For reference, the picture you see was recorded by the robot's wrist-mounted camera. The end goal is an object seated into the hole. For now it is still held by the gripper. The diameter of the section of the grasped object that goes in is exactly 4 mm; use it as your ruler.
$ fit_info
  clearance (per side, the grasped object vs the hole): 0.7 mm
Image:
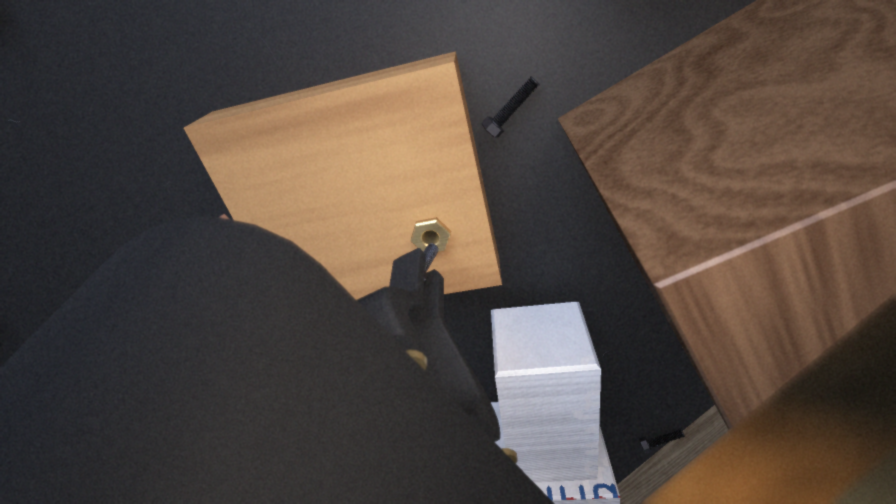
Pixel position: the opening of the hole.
(430, 238)

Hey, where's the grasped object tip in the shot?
(432, 248)

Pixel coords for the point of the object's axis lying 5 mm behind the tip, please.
(428, 256)

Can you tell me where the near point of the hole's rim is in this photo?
(431, 231)

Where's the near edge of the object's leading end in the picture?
(433, 243)

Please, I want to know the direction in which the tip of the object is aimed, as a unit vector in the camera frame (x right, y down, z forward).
[0.24, -0.43, 0.87]

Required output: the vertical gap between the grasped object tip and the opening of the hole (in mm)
4.9 mm

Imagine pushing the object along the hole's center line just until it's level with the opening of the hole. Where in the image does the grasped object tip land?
(433, 240)

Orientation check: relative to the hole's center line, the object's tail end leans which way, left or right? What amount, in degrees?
left, 12.0°

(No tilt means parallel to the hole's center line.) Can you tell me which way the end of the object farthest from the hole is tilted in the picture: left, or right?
Left

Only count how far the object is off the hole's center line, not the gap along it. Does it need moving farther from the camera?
No.

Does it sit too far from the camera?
Yes.
